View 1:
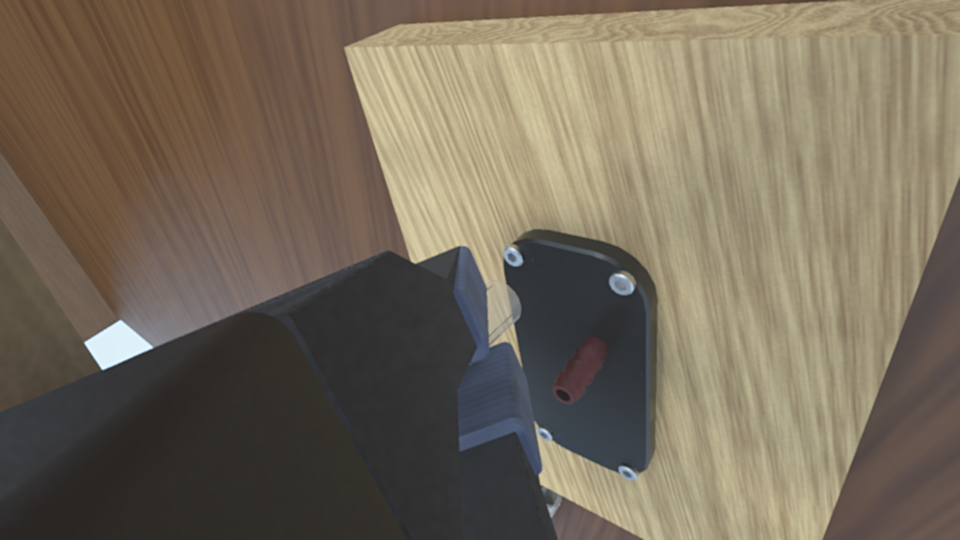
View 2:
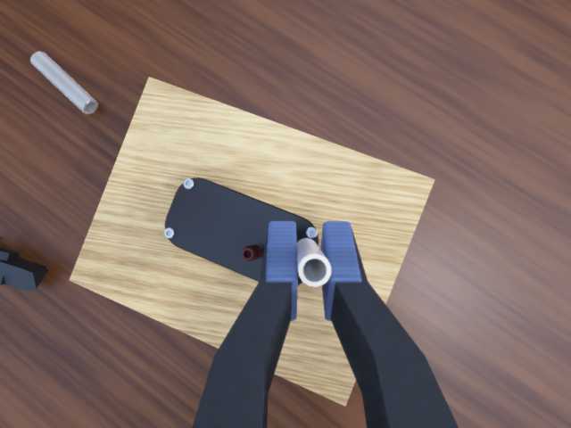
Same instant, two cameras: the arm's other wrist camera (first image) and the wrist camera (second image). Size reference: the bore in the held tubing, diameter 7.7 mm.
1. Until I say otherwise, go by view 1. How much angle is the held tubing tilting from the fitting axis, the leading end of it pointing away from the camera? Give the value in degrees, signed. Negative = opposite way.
8

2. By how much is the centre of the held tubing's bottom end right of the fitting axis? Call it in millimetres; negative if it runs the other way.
-23

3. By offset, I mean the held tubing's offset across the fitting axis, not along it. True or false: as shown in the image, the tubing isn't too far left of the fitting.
False

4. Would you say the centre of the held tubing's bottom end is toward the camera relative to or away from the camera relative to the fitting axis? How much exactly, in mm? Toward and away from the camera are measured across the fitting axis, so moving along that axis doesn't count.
14 mm toward
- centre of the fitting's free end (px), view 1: [563, 395]
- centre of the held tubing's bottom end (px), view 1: [500, 301]
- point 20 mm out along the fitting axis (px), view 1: [515, 463]
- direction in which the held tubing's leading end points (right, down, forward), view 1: [0.57, -0.44, 0.69]
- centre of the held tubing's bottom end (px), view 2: [306, 249]
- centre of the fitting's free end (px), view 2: [247, 254]
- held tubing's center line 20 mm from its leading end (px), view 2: [309, 256]
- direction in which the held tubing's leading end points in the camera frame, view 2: [0.00, -0.04, 1.00]
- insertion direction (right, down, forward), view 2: [0.12, 0.04, 0.99]
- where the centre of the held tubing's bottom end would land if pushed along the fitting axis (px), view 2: [306, 249]
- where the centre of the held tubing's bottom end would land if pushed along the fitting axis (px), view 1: [502, 298]

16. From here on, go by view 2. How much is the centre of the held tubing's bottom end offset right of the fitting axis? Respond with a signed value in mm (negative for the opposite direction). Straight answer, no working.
27

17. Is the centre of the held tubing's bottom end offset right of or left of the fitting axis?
right
